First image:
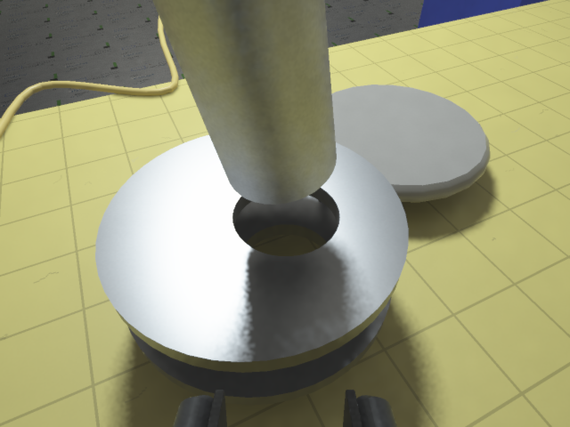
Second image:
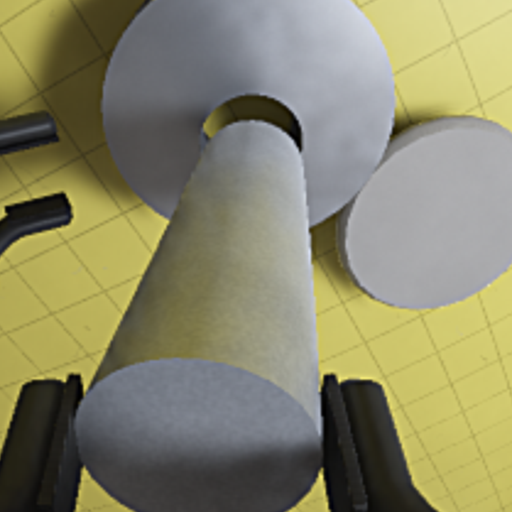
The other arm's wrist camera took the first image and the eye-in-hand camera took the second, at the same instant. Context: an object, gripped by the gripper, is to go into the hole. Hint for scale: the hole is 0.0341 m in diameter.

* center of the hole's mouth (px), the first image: (285, 213)
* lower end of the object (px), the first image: (280, 160)
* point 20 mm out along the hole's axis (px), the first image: (285, 164)
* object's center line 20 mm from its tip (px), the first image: (265, 99)
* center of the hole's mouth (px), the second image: (251, 143)
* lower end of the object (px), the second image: (251, 171)
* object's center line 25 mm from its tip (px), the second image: (245, 201)
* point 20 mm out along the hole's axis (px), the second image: (256, 170)
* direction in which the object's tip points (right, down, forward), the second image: [0.13, -0.22, 0.97]
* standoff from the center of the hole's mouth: 23 mm
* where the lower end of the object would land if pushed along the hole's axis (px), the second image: (245, 140)
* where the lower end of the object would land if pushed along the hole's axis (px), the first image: (281, 217)
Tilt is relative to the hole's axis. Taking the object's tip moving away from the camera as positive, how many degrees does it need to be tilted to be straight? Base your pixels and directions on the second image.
-9.6°
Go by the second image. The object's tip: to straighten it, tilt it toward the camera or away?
Toward, by 9.6°.
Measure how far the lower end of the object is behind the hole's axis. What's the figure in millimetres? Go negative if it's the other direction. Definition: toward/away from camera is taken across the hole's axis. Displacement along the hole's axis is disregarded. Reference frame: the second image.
-2
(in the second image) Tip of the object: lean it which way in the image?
Left
